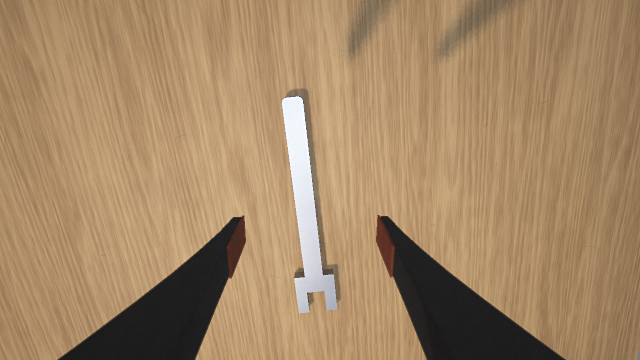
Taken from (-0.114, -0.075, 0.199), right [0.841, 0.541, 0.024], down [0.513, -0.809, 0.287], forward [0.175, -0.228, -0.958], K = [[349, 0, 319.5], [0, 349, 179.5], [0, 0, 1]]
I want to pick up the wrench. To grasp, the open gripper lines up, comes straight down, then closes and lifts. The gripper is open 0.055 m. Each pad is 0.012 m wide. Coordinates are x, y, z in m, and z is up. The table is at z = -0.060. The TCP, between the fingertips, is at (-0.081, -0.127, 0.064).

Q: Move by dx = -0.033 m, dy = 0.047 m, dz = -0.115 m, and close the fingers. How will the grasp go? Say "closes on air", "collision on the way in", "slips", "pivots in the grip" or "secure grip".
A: closes on air

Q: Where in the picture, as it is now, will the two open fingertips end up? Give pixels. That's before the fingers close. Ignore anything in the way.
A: (266, 81) and (346, 82)
